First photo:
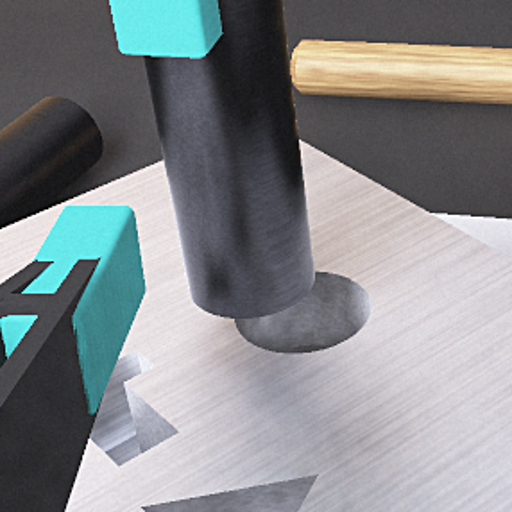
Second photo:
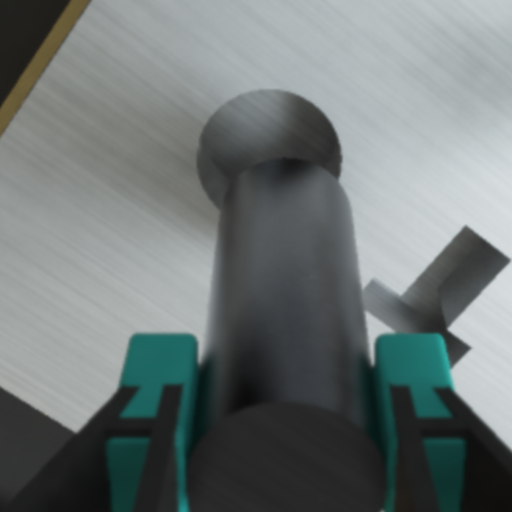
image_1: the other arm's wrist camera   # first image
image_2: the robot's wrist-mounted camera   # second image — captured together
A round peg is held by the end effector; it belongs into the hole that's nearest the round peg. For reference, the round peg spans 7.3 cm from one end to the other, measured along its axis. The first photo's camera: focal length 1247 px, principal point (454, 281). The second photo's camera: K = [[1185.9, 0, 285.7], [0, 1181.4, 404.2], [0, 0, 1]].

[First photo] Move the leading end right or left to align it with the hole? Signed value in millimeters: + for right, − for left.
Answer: 7.6

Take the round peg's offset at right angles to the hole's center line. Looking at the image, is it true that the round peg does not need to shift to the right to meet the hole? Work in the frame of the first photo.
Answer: No

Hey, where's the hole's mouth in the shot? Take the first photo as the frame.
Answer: (303, 310)

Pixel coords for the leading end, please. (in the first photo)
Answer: (252, 280)

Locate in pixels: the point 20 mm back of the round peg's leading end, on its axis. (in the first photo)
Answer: (235, 175)

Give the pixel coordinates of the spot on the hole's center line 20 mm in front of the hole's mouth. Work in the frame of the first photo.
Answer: (290, 210)

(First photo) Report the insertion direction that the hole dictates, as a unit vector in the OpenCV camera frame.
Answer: [0.03, 0.81, 0.58]

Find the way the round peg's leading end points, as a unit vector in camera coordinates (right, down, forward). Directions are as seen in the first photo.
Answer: [0.03, 0.81, 0.58]

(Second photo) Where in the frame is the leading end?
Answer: (286, 221)

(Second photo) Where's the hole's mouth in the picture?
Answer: (269, 161)

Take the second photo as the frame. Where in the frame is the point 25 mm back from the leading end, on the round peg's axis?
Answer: (286, 290)

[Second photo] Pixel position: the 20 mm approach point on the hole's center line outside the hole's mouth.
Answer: (267, 207)

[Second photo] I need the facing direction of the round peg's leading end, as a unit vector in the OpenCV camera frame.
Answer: [0.00, -0.51, 0.86]

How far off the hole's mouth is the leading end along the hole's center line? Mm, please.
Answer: 7.5 mm

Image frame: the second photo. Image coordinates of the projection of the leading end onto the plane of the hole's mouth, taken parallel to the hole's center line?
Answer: (286, 204)

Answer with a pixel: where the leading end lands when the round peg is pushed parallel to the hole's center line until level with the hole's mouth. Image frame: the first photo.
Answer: (258, 316)

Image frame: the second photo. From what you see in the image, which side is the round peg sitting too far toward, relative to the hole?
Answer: The right

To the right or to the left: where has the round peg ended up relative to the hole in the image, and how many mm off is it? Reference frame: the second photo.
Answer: To the right, 2.8 mm

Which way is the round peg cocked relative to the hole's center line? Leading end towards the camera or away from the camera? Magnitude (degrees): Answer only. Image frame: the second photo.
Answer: 0°
